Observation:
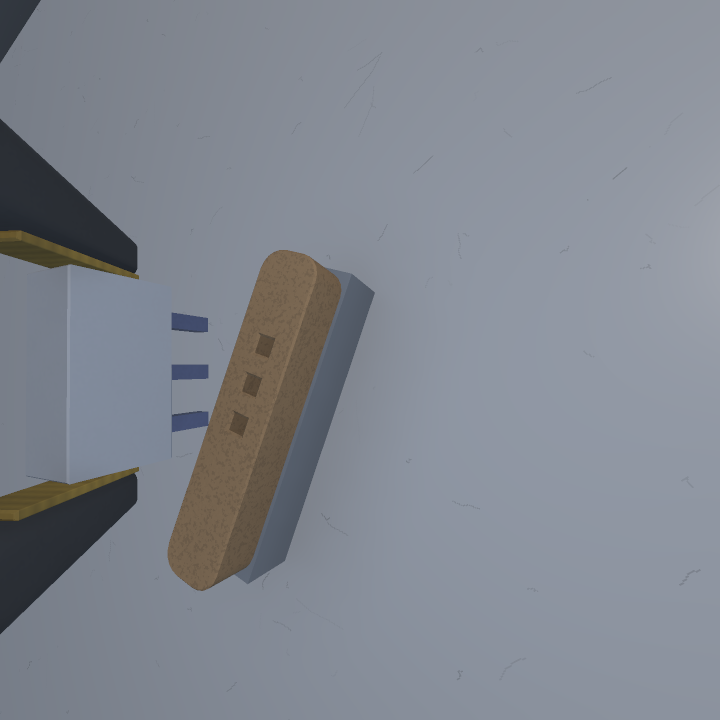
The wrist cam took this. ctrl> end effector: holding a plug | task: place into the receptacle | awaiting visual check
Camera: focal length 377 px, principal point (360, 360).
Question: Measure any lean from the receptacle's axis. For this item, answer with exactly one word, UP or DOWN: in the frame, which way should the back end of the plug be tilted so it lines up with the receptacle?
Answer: UP
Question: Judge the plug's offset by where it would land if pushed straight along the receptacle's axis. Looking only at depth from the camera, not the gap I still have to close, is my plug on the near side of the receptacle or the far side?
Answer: It's on the far side.
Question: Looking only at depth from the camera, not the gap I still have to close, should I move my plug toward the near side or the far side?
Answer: Toward the near side.
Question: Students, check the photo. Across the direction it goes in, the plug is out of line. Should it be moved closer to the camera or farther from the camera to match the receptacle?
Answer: Closer
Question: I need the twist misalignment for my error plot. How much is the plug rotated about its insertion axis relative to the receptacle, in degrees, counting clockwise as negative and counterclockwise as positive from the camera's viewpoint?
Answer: 18°
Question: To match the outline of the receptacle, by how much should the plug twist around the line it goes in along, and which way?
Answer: Clockwise, 18°.
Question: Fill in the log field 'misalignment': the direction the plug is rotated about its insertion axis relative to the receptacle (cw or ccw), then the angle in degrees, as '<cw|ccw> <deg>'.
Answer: ccw 18
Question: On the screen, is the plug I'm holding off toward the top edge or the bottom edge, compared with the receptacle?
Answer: top
